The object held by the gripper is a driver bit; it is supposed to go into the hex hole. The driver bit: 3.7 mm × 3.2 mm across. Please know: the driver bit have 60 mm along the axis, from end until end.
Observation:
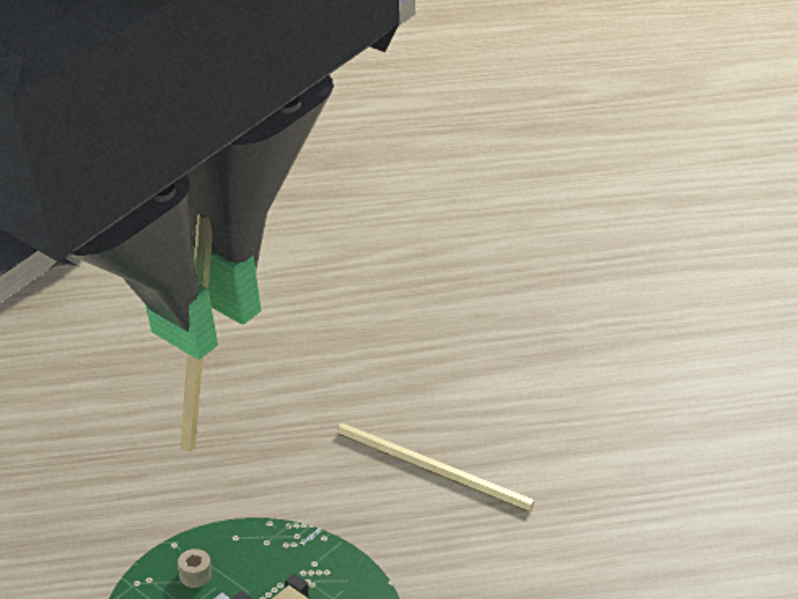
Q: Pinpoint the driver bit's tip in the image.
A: (187, 447)
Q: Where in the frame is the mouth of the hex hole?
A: (194, 560)
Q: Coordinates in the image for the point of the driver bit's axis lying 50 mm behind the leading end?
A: (202, 255)
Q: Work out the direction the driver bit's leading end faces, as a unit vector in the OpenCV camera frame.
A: [-0.09, 0.86, 0.51]
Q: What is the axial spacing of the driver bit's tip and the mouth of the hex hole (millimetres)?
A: 38.0 mm
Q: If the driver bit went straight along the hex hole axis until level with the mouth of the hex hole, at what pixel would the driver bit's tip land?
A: (195, 561)
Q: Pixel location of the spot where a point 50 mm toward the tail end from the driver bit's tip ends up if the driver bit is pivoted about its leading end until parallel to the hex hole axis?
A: (175, 269)
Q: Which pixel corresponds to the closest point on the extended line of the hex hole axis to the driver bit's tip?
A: (186, 446)
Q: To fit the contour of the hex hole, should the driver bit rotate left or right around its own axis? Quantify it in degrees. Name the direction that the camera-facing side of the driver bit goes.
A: Hard to tell from this view: probably between 24° left and 12° right. I'd look again from closer, or from another side.
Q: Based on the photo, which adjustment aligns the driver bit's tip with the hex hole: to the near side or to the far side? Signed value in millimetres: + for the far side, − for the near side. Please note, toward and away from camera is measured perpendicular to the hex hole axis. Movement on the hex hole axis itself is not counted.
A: 0.4
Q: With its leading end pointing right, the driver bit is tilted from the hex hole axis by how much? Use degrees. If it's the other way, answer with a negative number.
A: -7
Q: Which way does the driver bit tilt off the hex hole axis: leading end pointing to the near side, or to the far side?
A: Near side
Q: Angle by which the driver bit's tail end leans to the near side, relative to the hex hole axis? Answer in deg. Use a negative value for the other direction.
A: -7
